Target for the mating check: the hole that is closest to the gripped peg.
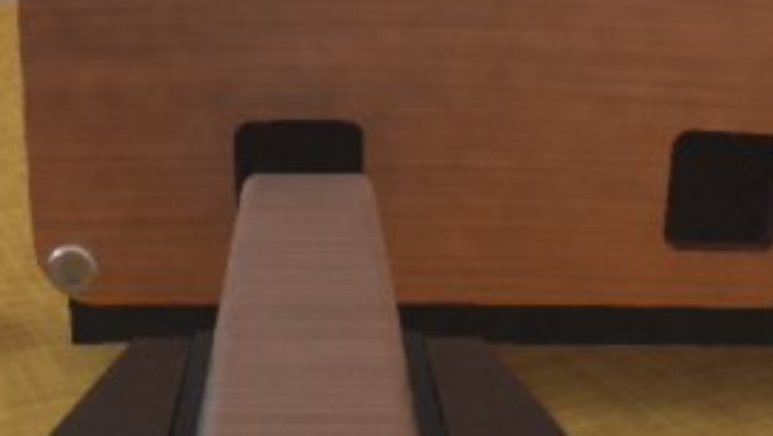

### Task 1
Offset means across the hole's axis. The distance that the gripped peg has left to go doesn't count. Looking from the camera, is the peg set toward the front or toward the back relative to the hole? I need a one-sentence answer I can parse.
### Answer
It is set toward the back.

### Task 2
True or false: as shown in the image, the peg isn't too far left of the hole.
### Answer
True

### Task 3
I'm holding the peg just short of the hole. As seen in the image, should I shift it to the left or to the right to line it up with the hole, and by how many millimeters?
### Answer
To the left, 1.1 mm

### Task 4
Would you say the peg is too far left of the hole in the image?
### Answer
No
